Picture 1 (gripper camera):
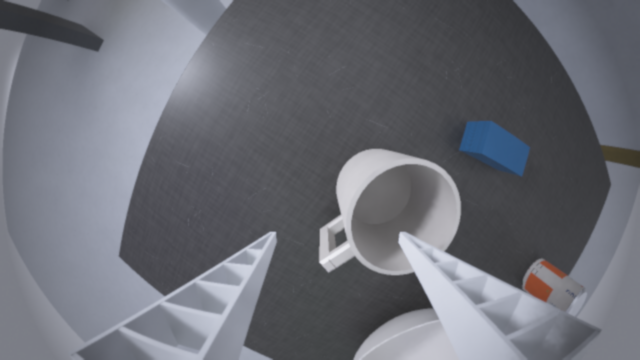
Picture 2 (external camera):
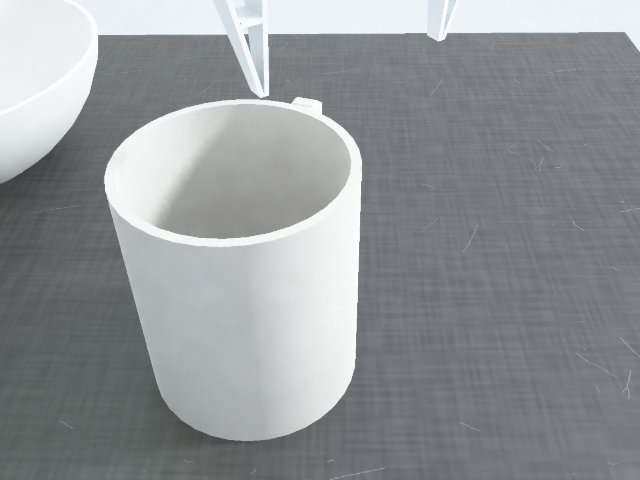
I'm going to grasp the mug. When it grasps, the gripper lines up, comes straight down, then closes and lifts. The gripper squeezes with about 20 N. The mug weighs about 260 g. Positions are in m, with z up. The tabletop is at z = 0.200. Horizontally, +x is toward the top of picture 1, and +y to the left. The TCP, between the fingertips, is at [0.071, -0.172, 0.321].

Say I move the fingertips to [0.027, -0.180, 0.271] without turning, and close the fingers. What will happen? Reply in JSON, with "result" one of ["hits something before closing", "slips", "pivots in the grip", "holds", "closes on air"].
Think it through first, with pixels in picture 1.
Open fingertips: [301, 259] and [384, 259]
Their height above the table: 0.071 m
Way in: a finger hits the mug at [398, 274].
Answer: {"result": "hits something before closing"}

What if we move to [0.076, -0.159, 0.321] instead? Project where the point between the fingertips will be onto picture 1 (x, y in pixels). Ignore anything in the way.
[316, 229]

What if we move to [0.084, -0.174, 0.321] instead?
[343, 215]
